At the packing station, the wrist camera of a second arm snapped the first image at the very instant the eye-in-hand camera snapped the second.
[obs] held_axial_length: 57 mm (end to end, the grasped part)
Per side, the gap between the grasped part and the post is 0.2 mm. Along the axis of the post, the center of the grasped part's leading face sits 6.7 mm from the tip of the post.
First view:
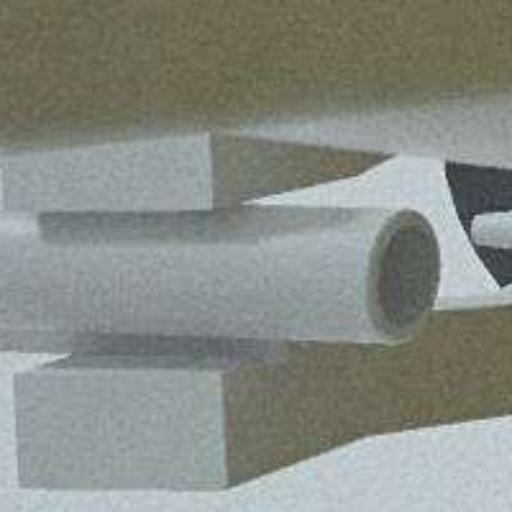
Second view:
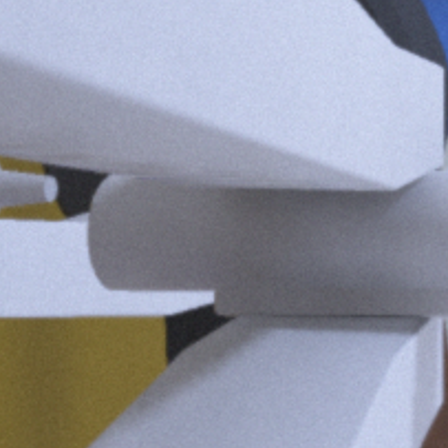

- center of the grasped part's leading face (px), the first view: (407, 276)
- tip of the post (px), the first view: (478, 229)
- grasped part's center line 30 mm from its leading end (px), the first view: (82, 264)
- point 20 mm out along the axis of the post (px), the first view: (260, 224)
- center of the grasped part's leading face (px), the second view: (113, 232)
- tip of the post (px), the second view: (50, 189)
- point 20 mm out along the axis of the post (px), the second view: (240, 190)
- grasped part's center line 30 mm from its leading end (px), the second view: (409, 231)
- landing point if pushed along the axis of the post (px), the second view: (51, 231)
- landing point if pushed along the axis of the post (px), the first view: (480, 278)
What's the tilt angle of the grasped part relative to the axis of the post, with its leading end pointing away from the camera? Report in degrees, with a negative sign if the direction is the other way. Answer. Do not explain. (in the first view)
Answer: 1
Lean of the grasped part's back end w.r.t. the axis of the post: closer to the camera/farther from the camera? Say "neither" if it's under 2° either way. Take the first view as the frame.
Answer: neither
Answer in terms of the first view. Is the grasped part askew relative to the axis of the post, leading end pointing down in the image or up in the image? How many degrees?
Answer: 0°
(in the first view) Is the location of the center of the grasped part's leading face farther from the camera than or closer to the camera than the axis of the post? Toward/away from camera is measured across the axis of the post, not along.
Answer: farther
